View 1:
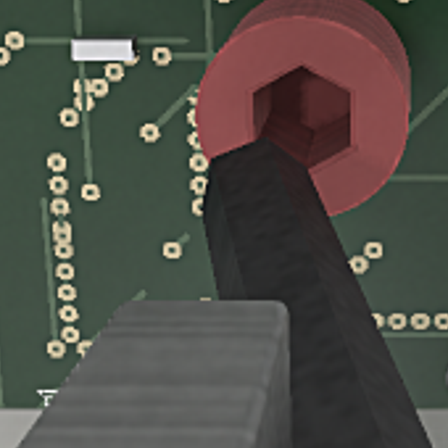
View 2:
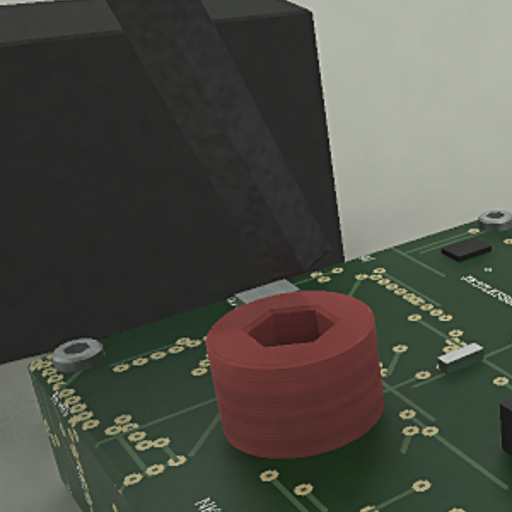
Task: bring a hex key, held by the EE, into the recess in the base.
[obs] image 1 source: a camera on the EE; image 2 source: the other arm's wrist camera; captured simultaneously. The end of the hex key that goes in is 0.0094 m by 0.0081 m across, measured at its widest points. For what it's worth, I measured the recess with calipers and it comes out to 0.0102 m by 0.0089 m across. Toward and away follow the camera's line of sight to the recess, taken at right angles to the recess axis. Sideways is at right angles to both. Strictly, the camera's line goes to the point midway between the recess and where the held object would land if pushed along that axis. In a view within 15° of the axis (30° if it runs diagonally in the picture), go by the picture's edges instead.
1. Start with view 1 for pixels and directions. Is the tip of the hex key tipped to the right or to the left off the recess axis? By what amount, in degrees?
18° left

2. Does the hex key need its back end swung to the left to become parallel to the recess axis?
Yes

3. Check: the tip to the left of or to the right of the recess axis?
Left

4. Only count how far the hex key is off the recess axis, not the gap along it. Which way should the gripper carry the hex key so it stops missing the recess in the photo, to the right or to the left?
It should carry it to the right.

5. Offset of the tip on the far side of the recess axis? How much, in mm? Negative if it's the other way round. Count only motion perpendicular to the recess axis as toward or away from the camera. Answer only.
4.4

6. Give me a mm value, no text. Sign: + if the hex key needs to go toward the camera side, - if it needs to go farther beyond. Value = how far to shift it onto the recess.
4.4

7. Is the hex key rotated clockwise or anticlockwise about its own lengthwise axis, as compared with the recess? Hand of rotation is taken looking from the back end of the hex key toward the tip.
Clockwise

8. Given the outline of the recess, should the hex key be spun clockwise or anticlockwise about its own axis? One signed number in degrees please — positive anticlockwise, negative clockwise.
14
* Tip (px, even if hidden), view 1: (253, 184)
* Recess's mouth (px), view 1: (301, 121)
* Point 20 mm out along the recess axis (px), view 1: (267, 219)
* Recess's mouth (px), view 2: (291, 324)
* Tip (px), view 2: (297, 260)
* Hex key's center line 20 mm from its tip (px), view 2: (216, 114)
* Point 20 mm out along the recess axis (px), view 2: (265, 164)
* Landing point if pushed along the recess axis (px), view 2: (304, 306)
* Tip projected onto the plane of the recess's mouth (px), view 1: (264, 156)

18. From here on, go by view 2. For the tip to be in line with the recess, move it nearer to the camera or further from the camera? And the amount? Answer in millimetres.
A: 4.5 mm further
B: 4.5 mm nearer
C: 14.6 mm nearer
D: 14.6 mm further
B
